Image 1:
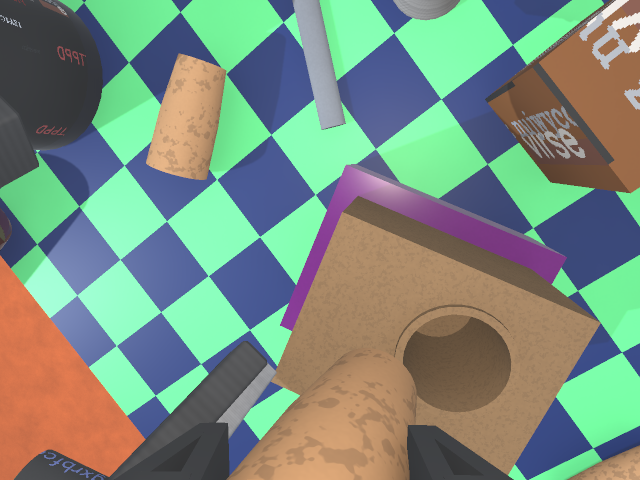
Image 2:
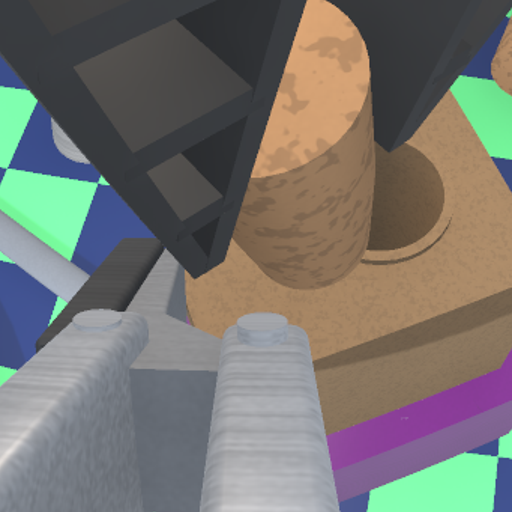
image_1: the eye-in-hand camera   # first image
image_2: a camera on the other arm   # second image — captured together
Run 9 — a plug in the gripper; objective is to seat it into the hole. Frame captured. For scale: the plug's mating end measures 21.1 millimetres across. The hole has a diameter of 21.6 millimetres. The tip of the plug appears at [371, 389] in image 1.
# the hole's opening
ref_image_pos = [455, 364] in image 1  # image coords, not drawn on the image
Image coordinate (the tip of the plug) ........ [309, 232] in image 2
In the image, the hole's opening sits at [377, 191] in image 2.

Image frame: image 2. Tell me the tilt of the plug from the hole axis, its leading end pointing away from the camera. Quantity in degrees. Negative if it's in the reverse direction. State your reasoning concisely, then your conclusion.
Leading end at [309, 232]
30 mm back along its center line: [273, 126]
If it were straight, that would be at [310, 96]
The difference has a component of 29.8 px towards the camera
At about 7.21 px/mm, that's 29.8 / 7.21 = 4.1 mm
Its back end leans asin(4.1 / 30) = 8° that way, so its leading end points away from the camera
Final answer: 8

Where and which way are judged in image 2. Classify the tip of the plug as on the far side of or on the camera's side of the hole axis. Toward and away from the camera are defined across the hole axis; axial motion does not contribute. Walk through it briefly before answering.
Image 2: leading end at [309, 232], hole at [377, 191]
Image 1: leading end at [371, 389], hole at [455, 364]
Let g be the gap along the axis, d the offset away from image 2's camera, and s the offset to the right in image 2
s ≈ -9.7 mm
In image 2 it looks -7.0 mm out along the axis: 0.55 g + 0.84 d + 0.06 s = -7.0
In image 1 it looks 1.1 mm out along the axis: 0.45 g - 0.35 d + 0.82 s = 1.1
Solving: g = 9.4 mm, d = -13.8 mm
Final answer: Camera's side
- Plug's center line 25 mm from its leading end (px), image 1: [330, 478]
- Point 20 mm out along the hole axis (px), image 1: [473, 421]
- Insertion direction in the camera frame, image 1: [0.16, -0.18, 0.97]
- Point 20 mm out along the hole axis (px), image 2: [387, 113]
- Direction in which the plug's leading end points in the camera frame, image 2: [0.11, 0.45, 0.88]
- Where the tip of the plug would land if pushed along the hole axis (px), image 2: [308, 263]
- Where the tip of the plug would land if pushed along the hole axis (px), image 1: [373, 367]
